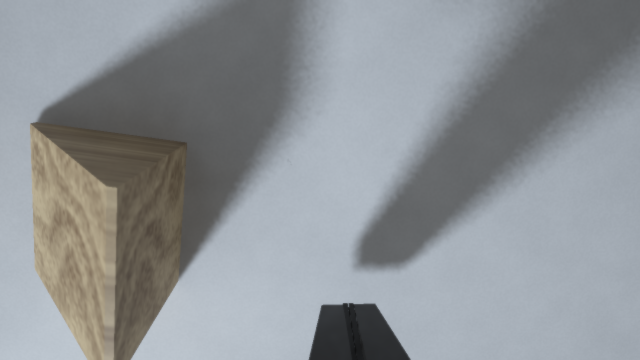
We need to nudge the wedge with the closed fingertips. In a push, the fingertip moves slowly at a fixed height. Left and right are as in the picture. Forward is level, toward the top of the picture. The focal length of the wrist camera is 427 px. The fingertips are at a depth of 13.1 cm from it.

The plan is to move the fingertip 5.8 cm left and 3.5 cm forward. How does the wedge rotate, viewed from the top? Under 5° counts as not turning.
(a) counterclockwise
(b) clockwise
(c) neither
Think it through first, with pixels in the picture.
The push goes from [347, 314] to [146, 207].
In the picture, it goes mostly left.
The center of mass is at [107, 228]. Projected to the push's height, it's at [116, 221].
The push's line passes above the center of mass.
Pushing left, above the center of mass, turns it counterclockwise.
Answer: a

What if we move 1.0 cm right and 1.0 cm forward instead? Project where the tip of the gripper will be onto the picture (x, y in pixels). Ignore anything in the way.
[382, 285]

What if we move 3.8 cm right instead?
[470, 312]
